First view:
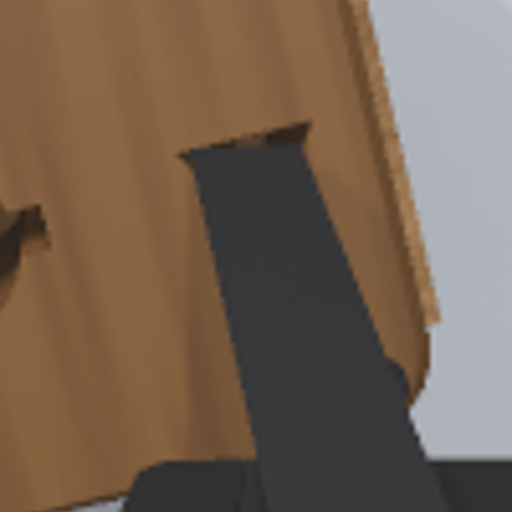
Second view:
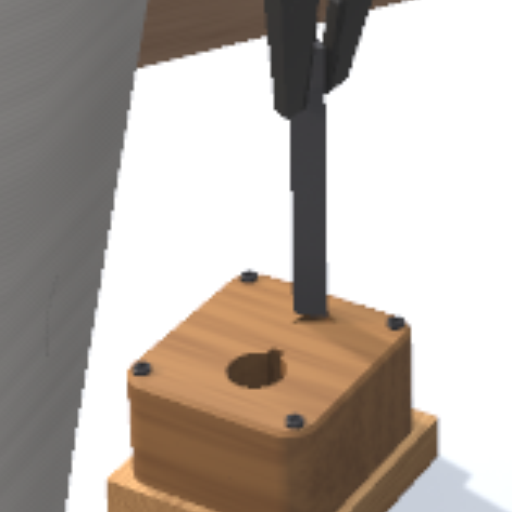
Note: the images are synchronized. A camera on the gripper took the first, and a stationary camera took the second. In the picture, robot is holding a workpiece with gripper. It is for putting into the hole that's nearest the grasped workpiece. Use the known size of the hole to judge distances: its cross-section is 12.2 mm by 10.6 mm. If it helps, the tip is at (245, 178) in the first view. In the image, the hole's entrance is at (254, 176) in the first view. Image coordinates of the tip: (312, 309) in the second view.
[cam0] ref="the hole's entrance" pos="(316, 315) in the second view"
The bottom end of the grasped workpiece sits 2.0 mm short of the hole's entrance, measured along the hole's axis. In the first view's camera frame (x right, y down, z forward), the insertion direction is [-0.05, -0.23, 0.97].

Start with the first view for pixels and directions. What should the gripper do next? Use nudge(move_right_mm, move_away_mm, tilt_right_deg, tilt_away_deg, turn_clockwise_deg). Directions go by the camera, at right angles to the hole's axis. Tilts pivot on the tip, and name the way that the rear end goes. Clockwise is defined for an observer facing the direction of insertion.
nudge(0.7, 0.6, -2, 0, -12)
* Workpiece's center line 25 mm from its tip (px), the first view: (272, 267)
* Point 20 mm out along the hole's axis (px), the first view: (267, 246)
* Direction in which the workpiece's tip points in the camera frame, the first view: [-0.09, -0.22, 0.97]
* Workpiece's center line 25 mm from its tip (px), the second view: (311, 231)
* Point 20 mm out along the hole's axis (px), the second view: (314, 253)
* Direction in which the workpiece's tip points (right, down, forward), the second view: [-0.01, 0.94, 0.34]
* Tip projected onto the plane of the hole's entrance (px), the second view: (313, 315)
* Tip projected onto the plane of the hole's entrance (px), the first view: (244, 171)
